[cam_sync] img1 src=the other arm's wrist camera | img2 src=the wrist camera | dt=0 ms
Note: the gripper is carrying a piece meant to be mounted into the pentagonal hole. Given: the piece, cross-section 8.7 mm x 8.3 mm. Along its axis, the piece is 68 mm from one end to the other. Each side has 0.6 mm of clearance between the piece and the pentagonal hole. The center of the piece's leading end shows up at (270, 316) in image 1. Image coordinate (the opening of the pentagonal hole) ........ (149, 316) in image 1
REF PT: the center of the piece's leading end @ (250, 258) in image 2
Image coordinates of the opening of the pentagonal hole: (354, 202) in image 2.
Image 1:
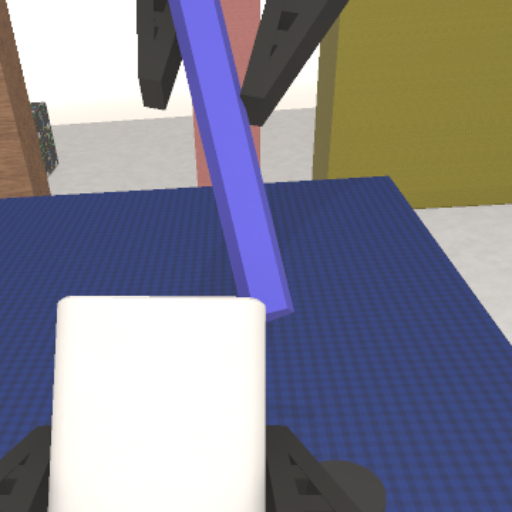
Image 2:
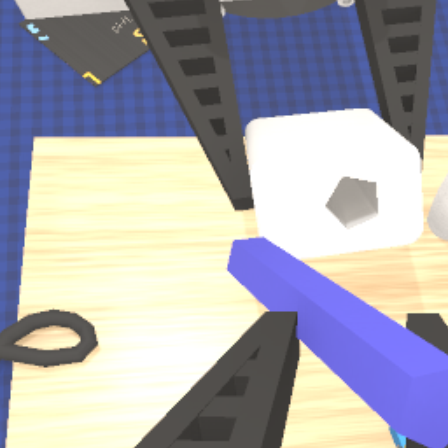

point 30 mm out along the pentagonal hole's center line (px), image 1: (154, 140)
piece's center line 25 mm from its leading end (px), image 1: (236, 175)
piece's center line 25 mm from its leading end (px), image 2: (294, 293)
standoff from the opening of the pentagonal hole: 2.5 mm
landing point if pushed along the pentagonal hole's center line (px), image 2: (249, 254)
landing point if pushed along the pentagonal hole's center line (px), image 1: (270, 330)
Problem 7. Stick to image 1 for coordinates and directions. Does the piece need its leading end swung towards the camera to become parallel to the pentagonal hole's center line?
yes
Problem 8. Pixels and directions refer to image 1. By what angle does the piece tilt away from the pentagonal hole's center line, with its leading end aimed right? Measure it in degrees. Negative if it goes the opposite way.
14
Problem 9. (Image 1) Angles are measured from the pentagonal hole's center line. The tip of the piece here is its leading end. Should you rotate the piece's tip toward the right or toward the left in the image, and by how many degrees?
Toward the left, 14°
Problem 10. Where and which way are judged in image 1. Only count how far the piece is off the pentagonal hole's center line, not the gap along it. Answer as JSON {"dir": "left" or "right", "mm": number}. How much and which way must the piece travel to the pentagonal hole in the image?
{"dir": "left", "mm": 19.9}
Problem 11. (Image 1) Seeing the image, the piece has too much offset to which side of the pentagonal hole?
The right
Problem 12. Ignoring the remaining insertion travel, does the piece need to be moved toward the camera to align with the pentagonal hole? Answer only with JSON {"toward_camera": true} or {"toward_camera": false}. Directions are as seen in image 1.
{"toward_camera": true}
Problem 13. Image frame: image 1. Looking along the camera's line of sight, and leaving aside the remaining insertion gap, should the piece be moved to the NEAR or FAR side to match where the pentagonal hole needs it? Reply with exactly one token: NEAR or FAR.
NEAR
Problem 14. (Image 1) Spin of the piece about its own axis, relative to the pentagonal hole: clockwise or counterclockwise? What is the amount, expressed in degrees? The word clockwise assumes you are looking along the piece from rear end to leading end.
14° counterclockwise
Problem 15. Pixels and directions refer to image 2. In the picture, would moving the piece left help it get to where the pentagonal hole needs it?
No
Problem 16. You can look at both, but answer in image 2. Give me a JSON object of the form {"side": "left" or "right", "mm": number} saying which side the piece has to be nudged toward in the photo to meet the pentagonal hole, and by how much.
{"side": "right", "mm": 20.8}
